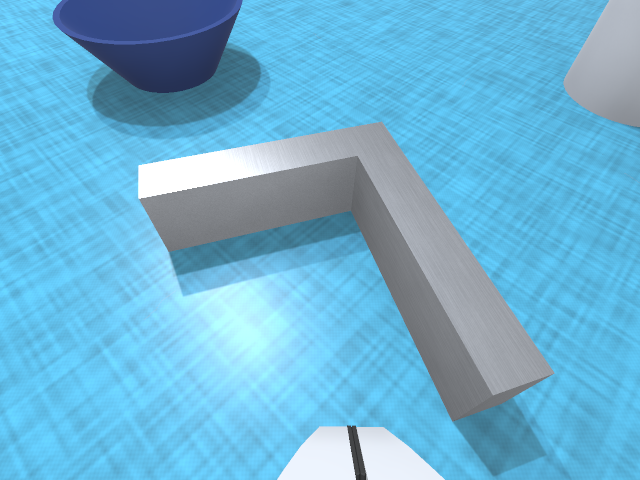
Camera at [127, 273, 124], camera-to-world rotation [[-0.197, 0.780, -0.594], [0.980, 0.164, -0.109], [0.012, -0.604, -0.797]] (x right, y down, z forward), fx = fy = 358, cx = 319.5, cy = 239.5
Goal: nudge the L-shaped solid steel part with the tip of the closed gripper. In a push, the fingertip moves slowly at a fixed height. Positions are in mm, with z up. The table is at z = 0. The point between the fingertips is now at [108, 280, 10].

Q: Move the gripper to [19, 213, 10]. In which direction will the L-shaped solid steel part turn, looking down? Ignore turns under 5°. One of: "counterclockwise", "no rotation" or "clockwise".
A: clockwise

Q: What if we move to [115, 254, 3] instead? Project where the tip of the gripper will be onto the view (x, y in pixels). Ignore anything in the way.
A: [259, 445]
